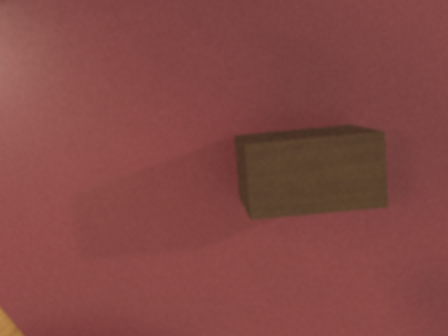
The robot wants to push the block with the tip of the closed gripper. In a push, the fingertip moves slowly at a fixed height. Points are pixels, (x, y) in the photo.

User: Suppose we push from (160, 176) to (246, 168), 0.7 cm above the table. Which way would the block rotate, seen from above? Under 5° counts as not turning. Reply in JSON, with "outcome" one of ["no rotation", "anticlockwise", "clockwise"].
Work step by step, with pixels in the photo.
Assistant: In the photo, it goes mostly right.
The center of mass is at (304, 168). Projected to the push's height, it's at (297, 163).
The push's line passes through the center of mass.
Pushing right, through the center of mass, slides it with almost no turn.
Answer: {"outcome": "no rotation"}
